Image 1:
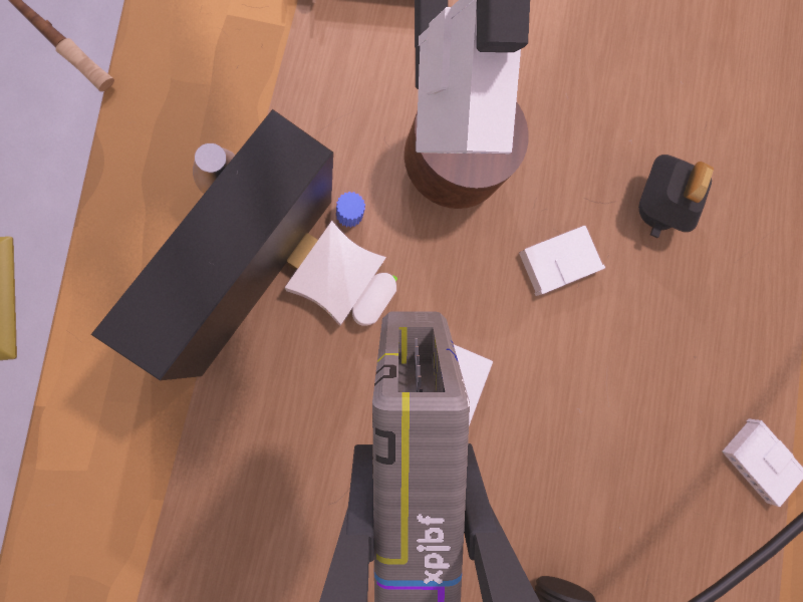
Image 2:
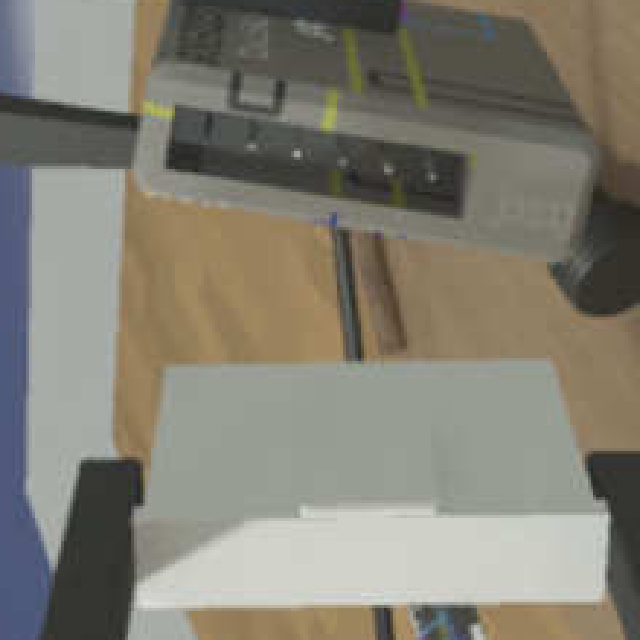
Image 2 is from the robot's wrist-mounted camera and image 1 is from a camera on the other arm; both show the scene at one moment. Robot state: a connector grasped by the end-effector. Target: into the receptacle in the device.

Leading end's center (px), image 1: [456, 153]
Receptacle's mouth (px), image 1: [418, 354]
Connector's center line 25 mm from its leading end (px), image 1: [463, 23]
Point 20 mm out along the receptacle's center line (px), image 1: [419, 268]
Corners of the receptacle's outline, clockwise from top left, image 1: [398, 327], [433, 327], [445, 392], [398, 392]
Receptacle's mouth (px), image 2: [320, 162]
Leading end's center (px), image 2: [358, 396]
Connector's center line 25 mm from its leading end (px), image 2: [369, 552]
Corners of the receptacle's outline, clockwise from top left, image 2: [174, 103], [477, 156], [462, 219], [163, 168]
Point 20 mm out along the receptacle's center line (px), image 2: [324, 225]
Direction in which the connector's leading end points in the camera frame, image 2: [0.00, -0.34, 0.94]
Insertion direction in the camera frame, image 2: [-0.01, -0.32, 0.95]
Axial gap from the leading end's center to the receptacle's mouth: 44 mm
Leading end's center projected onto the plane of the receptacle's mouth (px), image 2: [341, 221]
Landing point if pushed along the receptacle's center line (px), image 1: [449, 347]
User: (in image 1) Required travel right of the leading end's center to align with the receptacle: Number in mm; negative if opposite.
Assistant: -7
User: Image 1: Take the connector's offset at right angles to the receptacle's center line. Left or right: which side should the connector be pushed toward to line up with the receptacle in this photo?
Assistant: left
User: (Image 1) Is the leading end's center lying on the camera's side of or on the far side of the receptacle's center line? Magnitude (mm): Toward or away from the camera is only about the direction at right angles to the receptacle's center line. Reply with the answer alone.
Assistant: Far side, 5 mm
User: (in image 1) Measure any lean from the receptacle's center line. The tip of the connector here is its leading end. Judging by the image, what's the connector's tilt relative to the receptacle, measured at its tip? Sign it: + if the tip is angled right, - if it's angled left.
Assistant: -2°
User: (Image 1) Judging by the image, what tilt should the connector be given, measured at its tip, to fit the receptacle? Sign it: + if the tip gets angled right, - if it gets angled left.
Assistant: 2°
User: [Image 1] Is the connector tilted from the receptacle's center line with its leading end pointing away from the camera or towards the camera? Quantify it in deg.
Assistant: 0°
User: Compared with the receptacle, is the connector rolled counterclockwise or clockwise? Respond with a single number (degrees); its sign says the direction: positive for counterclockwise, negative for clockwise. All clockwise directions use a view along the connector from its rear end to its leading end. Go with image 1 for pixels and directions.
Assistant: 12
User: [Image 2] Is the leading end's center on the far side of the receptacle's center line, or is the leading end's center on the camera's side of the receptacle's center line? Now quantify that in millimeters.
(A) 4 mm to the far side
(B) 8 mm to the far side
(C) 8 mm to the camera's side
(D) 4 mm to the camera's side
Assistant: B
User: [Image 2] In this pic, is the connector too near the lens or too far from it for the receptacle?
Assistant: Too far
